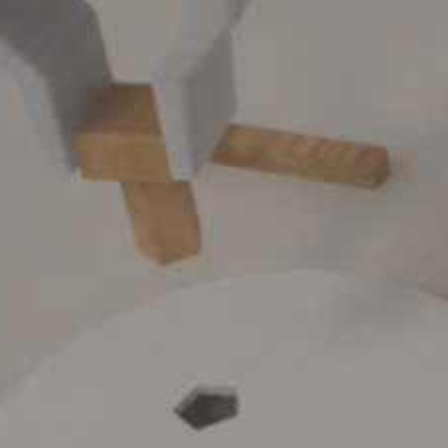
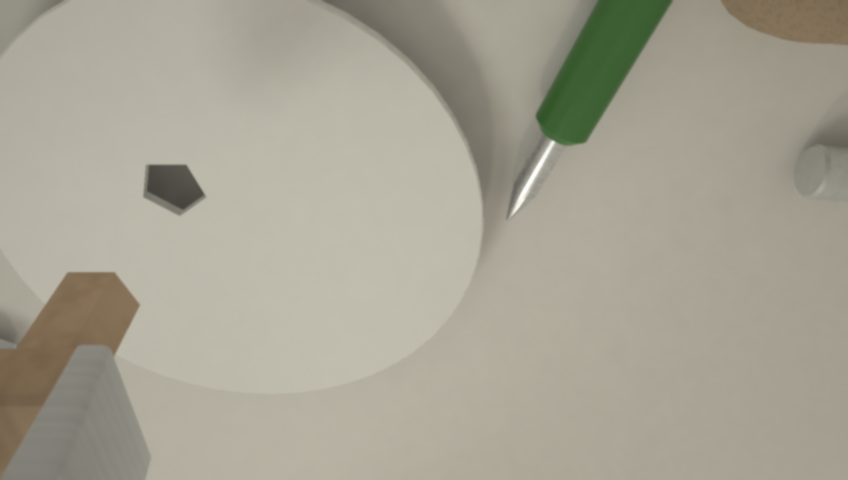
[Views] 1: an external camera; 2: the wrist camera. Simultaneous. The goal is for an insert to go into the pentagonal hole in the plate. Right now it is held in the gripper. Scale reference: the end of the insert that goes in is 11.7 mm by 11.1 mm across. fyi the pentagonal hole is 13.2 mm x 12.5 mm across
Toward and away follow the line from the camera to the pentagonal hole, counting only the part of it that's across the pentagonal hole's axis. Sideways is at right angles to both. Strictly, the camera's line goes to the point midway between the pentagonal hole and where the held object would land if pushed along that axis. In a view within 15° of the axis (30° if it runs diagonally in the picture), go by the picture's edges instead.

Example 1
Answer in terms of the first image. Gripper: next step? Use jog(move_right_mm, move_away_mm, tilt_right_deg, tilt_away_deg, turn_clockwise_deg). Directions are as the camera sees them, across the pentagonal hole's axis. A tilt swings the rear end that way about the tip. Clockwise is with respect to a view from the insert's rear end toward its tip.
jog(-1.1, -2.1, 0, 0, 0)
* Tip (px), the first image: (173, 248)
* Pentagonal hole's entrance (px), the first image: (208, 405)
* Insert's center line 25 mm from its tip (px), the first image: (143, 128)
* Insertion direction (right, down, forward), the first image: [0.09, 0.77, 0.63]
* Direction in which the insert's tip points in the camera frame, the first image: [0.09, 0.77, 0.63]
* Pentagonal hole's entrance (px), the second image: (172, 188)
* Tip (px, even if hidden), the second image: (102, 292)
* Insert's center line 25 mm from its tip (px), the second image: (27, 419)
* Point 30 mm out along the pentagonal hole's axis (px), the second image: (118, 283)
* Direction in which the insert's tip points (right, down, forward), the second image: [0.00, -0.60, 0.80]
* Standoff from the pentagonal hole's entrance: 35.1 mm
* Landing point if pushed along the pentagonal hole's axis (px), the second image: (169, 178)
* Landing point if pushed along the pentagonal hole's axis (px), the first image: (212, 397)
